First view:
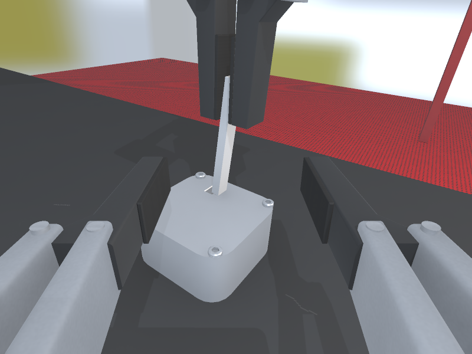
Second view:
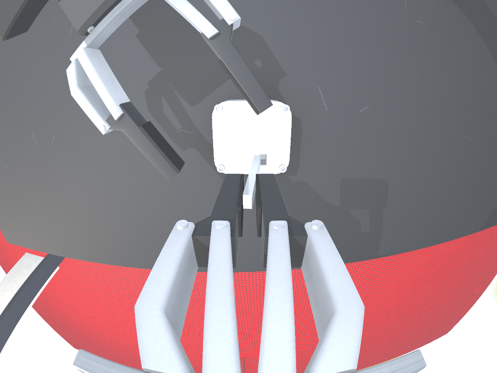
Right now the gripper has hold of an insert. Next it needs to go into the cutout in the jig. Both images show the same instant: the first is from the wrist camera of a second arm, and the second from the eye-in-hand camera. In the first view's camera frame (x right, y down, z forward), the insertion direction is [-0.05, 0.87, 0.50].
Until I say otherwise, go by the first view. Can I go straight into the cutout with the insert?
Not yet. Swing the insert's rear end 5° left and 3° away from the camera, pivoting on its tip. Shift the insert 3.8 mm left and 3.0 mm away from the camera. Then slide it straight in.
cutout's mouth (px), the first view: x=213, y=189
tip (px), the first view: x=219, y=191
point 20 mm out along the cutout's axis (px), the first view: x=213, y=160
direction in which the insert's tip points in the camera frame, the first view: [-0.14, 0.83, 0.54]
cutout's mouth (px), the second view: x=263, y=159
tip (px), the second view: x=257, y=159
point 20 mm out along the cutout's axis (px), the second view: x=264, y=168
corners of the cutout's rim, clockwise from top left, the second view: x=259, y=154, x=266, y=154, x=266, y=165, x=259, y=165
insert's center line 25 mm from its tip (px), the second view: x=254, y=171
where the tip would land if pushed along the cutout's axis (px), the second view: x=257, y=159
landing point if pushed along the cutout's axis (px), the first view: x=219, y=192

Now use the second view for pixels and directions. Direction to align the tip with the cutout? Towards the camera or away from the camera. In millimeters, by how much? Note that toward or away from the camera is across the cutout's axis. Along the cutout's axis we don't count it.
0.8 mm away

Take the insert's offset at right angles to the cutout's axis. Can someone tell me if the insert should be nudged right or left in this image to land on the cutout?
It should be nudged right.

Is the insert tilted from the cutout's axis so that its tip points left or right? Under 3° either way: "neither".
right

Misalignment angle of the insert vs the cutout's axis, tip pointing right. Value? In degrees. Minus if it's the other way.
6
